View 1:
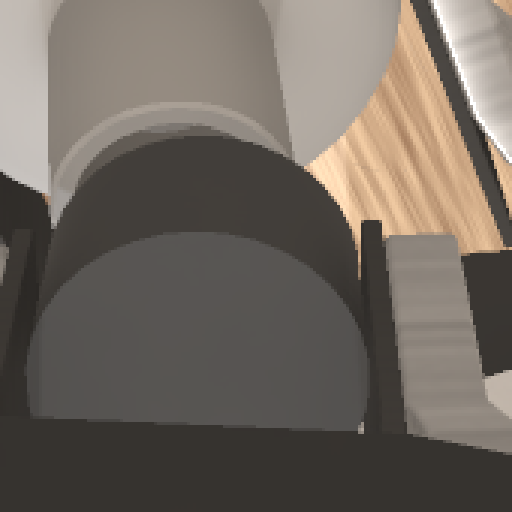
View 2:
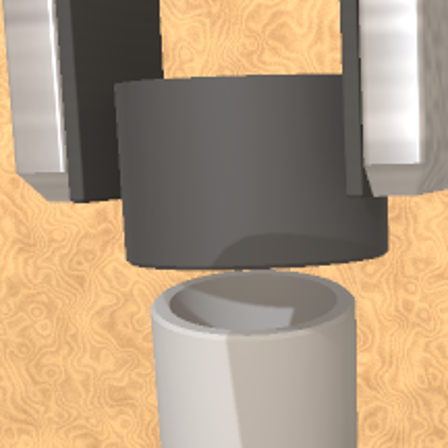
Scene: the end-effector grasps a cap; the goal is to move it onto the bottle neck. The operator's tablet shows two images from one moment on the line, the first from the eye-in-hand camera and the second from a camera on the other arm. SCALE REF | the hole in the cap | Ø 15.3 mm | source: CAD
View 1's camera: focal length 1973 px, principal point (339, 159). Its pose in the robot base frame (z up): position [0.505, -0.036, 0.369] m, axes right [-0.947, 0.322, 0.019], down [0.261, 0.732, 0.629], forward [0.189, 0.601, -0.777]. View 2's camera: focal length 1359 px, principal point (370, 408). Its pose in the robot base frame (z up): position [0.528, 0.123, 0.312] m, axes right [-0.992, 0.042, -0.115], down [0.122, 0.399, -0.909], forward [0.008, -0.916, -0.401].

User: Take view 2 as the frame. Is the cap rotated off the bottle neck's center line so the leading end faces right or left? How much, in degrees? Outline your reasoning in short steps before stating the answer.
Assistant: Leading end at (258, 257)
10 mm back along its center line: (251, 107)
If it were straight, that would be at (252, 110)
The difference has a component of 0.7 px left
At about 15.2 px/mm, that's 0.7 / 15.2 = 0.0 mm
Its tail end leans asin(0.0 / 10) = 0° that way
Answer: 0 degrees

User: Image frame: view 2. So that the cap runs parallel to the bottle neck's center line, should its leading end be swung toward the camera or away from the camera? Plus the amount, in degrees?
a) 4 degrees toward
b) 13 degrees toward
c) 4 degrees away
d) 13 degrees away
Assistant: d

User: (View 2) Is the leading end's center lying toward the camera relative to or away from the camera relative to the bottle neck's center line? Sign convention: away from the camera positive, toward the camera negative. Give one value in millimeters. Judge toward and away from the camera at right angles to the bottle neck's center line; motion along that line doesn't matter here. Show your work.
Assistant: View 2: leading end at (258, 257), bottle neck at (253, 300)
View 1: leading end at (204, 273), bottle neck at (175, 206)
Let g be the gap along the axis, d the offset away from view 2's camera, and s the offset to the right in view 2
s ≈ 0.5 mm
In view 2 it looks 2.9 mm out along the axis: 0.94 g + 0.33 d = 2.9
In view 1 it looks 4.0 mm out along the axis: 0.62 g - 0.73 d - 0.27 s = 4.0
Solving: g = 3.9 mm, d = -2.3 mm
Answer: -2.3
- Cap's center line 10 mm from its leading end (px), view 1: (199, 365)
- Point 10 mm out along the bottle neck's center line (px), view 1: (186, 321)
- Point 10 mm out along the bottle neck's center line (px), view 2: (247, 161)
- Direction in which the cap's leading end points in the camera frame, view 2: [0.03, 0.98, 0.20]
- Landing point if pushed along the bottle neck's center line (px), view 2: (260, 311)
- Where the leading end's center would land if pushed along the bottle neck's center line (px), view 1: (199, 231)

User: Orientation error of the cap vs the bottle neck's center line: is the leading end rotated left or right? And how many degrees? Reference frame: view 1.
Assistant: Right, 5 degrees
